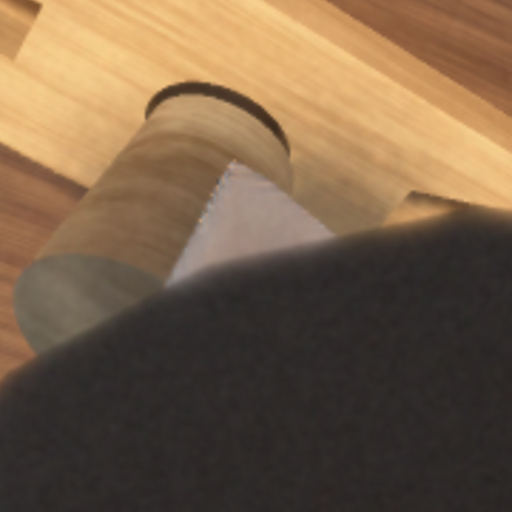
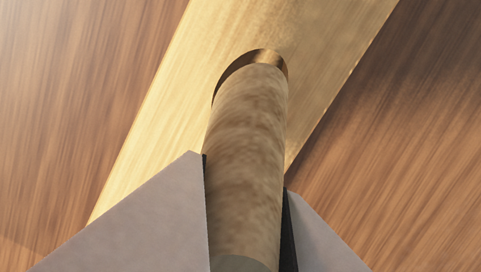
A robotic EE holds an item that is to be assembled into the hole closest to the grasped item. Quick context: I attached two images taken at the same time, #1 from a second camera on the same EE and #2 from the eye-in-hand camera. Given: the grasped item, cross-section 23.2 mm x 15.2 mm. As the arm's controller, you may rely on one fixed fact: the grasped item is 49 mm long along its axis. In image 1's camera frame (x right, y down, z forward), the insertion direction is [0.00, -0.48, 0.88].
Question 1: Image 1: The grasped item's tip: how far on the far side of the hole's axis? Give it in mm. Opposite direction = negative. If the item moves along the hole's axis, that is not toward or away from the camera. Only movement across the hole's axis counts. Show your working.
Image 1: tip at (221, 155), hole at (218, 138)
Image 2: tip at (249, 104), hole at (249, 94)
Let g be the gap along the axis, d the offset away from image 1's camera, and s the offset to the right in image 1
s ≈ 0.2 mm
In image 1 it looks 2.5 mm out along the axis: 0.44 g + 0.9 d = 2.5
In image 2 it looks -0.1 mm across the axis (right is positive): 1.0 d - 0.09 s = -0.1
Solving: g = 5.8 mm, d = -0.1 mm
Answer: -0.1
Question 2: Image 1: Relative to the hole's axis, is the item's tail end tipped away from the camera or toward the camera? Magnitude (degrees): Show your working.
Tip at (221, 155)
30 mm back along its center line: (177, 250)
If it were straight, that would be at (227, 281)
The difference has a component of 29.3 px toward the camera
At about 7.49 px/mm, that's 29.3 / 7.49 = 3.9 mm
Its tail end leans asin(3.9 / 30) = 7° that way, so its tip points away from the camera
Answer: Toward, 7°
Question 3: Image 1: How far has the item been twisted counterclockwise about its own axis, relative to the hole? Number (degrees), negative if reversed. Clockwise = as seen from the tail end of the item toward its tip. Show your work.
Across its tip, its midline runs from (153, 112) to (287, 197)
Matched to the hole, that would run from (154, 111) to (286, 199)
So it's rolled about 1° counterclockwise
Answer: +1
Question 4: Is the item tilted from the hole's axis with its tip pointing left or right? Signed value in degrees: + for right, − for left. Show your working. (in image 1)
Tip at (221, 155)
30 mm back along its center line: (177, 250)
If it were straight, that would be at (227, 281)
The difference has a component of 48.6 px left
At about 9.13 px/mm, that's 48.6 / 9.13 = 5.3 mm
Its tail end leans asin(5.3 / 30) = 10° that way, so its tip points right
Answer: +10
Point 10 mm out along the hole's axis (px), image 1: (220, 170)
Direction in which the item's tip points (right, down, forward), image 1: [0.19, -0.36, 0.91]
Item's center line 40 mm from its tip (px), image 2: (226, 250)
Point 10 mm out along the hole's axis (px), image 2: (250, 113)
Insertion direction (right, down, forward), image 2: [0.00, -0.48, 0.88]
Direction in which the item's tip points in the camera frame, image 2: [0.11, -0.64, 0.76]
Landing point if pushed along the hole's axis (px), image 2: (248, 94)
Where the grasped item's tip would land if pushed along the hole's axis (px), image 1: (220, 137)
